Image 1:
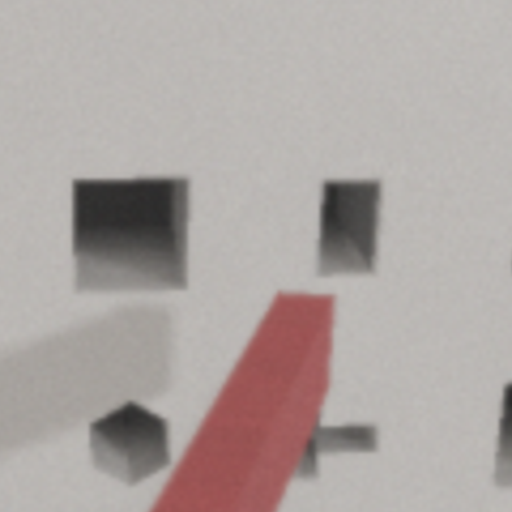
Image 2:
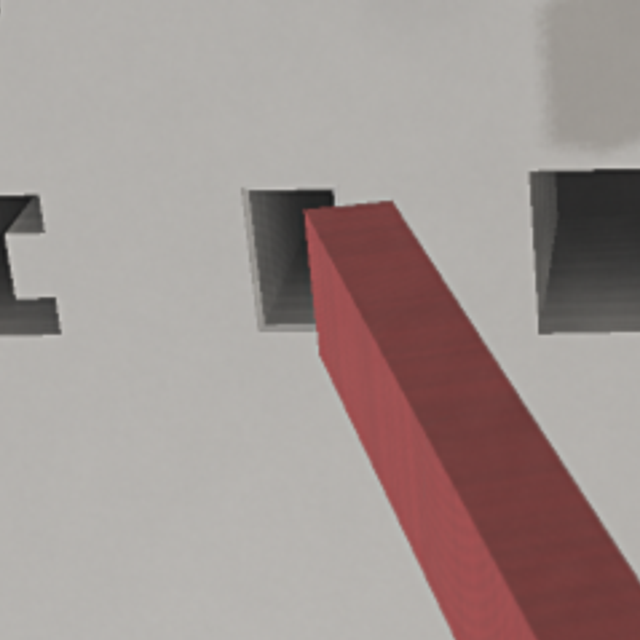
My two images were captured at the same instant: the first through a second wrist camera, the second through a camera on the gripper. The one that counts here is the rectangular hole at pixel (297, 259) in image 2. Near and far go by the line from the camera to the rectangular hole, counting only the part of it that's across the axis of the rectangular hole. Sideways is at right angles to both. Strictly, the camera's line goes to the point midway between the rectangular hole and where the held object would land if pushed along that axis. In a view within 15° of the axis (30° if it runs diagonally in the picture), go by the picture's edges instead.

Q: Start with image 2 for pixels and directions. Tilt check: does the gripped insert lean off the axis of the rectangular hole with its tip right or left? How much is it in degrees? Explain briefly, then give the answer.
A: Tip at (353, 275)
30 mm back along its center line: (473, 491)
If it were straight, that would be at (266, 514)
The difference has a component of 183.3 px right
At about 22.94 px/mm, that's 183.3 / 22.94 = 8.0 mm
Its tail end leans asin(8.0 / 30) = 15° that way, so its tip points left
Answer: 15° left
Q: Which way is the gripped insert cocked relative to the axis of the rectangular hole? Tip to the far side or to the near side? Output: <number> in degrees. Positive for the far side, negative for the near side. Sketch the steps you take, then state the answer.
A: Tip at (353, 275)
30 mm back along its center line: (473, 491)
If it were straight, that would be at (266, 514)
The difference has a component of 84.8 px to the near side
At about 20.37 px/mm, that's 84.8 / 20.37 = 4.2 mm
Its tail end leans asin(4.2 / 30) = 8° that way, so its tip points to the far side
Answer: 8
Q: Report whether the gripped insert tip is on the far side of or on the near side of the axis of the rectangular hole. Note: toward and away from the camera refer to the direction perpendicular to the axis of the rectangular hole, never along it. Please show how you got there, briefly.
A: Image 2: tip at (353, 275), rectangular hole at (297, 259)
Image 1: tip at (304, 339), rectangular hole at (348, 230)
Let g be the gap along the axis, d the offset away from image 2's camera, and s the offset to the right in image 2
s ≈ 3.3 mm
In image 2 it looks -0.5 mm out along the axis: 0.37 g + 0.93 d - 0.03 s = -0.5
In image 1 it looks 5.7 mm out along the axis: 0.32 g - 0.49 d - 0.81 s = 5.7
Solving: g = 15.8 mm, d = -6.7 mm
Answer: Near side
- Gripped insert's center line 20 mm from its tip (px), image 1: (258, 431)
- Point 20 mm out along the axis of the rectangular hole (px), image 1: (389, 299)
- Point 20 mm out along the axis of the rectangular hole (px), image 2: (242, 386)
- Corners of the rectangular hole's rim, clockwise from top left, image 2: (247, 192), (332, 190), (346, 325), (263, 327)
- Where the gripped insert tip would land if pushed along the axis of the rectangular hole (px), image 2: (387, 184)
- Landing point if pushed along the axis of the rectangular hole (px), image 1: (280, 281)
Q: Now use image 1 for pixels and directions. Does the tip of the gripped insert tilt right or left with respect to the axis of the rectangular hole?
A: Right
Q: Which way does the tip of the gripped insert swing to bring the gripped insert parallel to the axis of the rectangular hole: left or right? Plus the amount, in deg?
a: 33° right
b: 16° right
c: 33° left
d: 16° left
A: d
